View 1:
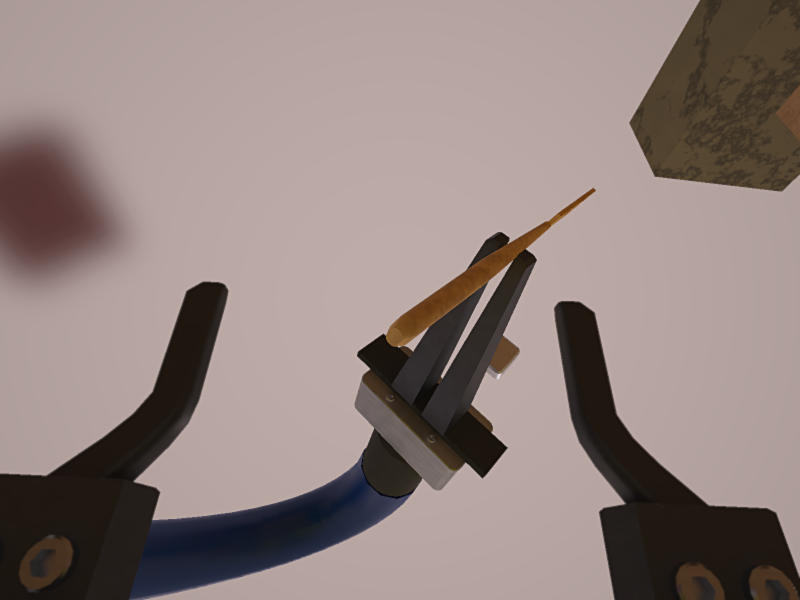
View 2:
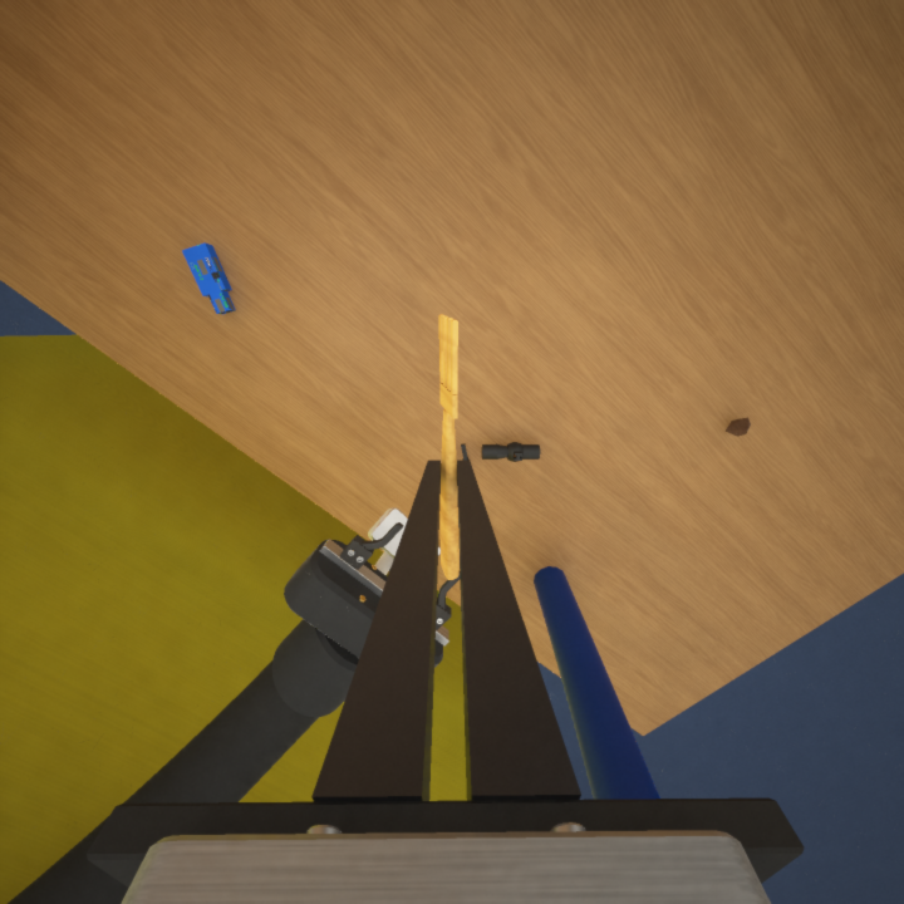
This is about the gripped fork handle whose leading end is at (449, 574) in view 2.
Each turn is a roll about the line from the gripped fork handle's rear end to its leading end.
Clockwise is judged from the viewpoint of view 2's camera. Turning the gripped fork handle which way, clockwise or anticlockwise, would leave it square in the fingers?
clockwise
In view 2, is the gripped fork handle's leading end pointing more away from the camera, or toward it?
away
